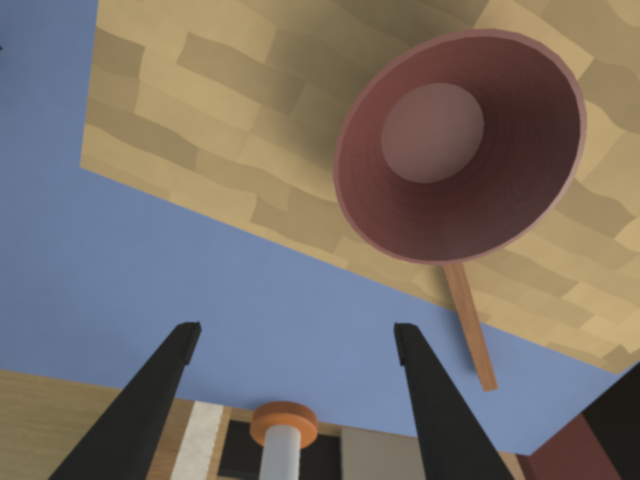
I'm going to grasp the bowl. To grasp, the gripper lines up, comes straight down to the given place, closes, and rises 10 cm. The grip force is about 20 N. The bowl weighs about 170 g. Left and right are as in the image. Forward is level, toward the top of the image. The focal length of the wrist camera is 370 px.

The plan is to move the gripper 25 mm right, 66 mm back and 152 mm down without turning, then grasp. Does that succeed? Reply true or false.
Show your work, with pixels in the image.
Open fingertips: (300, 242) and (387, 242)
Their height above the table: 38 mm
Way in: a finger hits the bowl at (403, 259).
Answer: false
